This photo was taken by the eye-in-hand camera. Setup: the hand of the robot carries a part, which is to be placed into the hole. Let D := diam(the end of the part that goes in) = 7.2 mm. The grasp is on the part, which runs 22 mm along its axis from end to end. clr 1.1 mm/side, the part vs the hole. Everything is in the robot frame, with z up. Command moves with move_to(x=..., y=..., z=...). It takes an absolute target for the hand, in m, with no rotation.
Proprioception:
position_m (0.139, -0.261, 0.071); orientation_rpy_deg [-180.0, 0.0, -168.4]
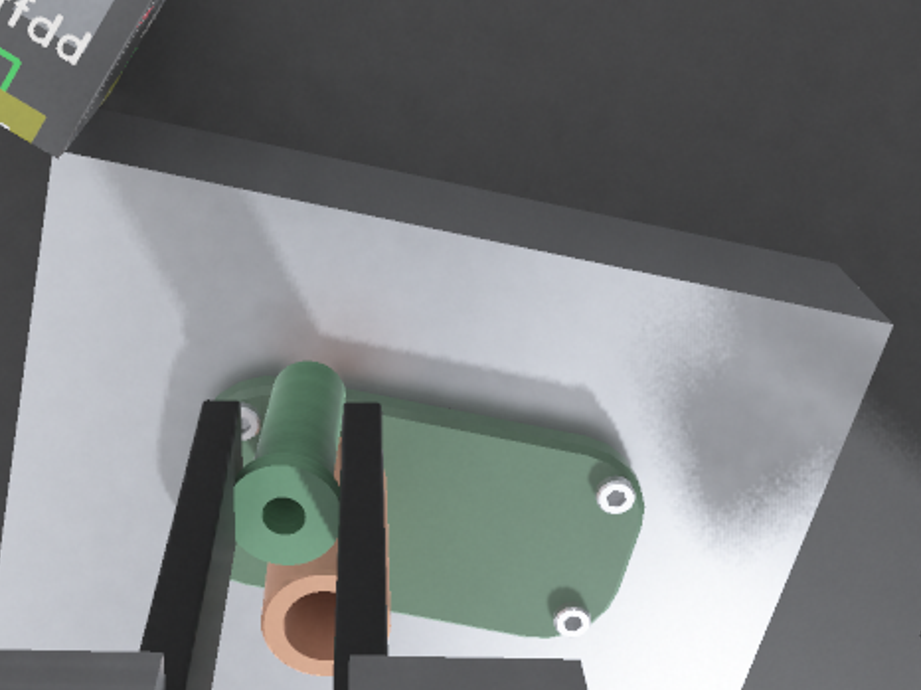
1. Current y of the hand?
-0.261 m
